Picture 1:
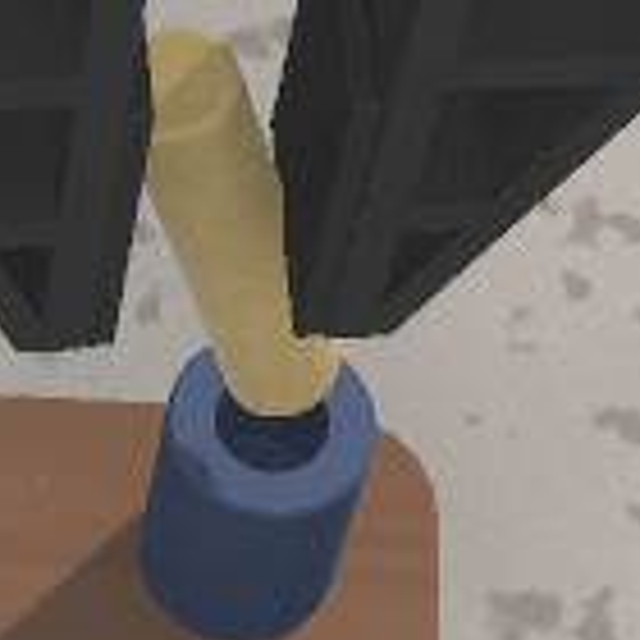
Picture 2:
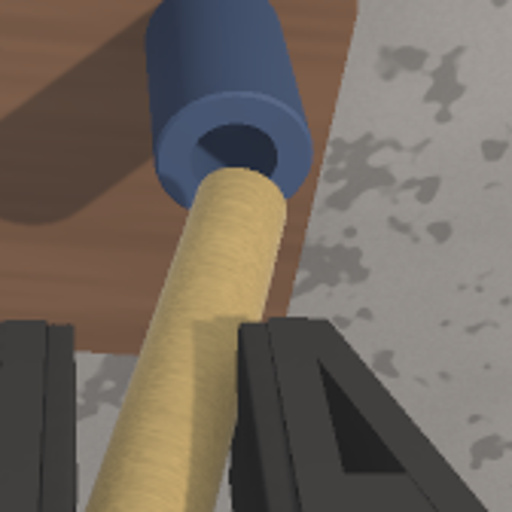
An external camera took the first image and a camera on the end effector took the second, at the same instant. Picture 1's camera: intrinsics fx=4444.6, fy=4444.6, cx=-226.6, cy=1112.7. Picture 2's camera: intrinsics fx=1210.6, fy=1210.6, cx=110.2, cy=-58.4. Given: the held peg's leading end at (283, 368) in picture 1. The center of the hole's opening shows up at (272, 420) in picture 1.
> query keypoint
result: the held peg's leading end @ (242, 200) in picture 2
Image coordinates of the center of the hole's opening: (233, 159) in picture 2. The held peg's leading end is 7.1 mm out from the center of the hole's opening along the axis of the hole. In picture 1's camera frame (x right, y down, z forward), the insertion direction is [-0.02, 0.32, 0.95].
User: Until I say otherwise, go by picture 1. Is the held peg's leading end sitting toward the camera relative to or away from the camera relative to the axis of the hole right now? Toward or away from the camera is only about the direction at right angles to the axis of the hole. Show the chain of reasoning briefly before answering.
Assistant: Picture 1: tip at (283, 368), hole at (272, 420)
Picture 2: tip at (242, 200), hole at (233, 159)
Let g be the gap along the axis, d the offset away from picture 1's camera, and s the offset to the right in picture 1
s ≈ -0.2 mm
In picture 1 it looks 3.9 mm out along the axis: 0.48 g + 0.88 d = 3.9
In picture 2 it looks 3.8 mm out along the axis: 0.61 g - 0.69 d + 0.38 s = 3.8
Solving: g = 7.0 mm, d = 0.6 mm
=> Away
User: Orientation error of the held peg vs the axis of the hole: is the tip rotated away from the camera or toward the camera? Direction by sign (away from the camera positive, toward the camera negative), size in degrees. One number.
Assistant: 6
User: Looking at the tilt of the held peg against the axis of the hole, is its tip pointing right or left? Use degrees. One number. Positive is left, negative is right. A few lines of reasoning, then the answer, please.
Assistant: Tip at (283, 368)
30 mm back along its center line: (209, 172)
If it were straight, that would be at (339, 155)
The difference has a component of 121.9 px left
At about 14.7 px/mm, that's 121.9 / 14.7 = 8.3 mm
Its back end leans asin(8.3 / 30) = 16° that way, so its tip points right
=> -16
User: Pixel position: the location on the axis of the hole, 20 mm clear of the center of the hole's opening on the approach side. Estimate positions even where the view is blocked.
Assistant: (306, 289)
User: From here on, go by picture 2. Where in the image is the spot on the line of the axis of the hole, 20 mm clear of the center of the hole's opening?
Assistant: (258, 303)
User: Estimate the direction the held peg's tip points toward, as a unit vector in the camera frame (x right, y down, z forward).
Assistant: [0.28, -0.44, 0.85]
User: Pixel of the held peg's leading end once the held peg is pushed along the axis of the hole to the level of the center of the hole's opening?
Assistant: (234, 154)
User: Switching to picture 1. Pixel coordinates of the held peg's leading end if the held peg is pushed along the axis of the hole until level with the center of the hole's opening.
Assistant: (272, 412)
